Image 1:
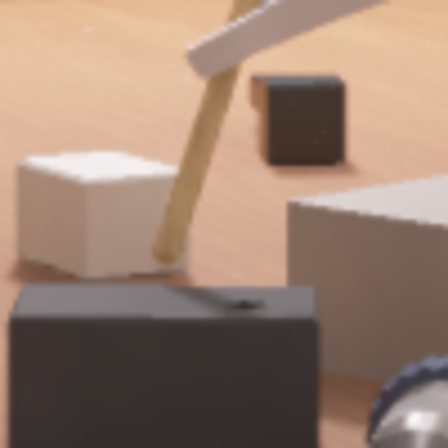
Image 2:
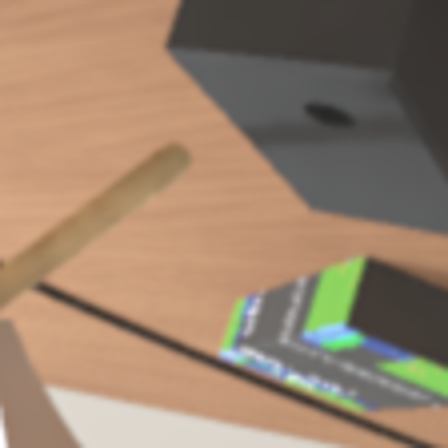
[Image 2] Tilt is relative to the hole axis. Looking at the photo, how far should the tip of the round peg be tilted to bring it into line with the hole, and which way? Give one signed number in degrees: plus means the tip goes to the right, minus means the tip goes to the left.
-34°
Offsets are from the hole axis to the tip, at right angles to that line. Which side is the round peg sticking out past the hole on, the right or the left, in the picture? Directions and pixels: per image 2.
left
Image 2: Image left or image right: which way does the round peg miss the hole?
Image left
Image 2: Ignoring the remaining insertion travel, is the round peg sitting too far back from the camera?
Yes.
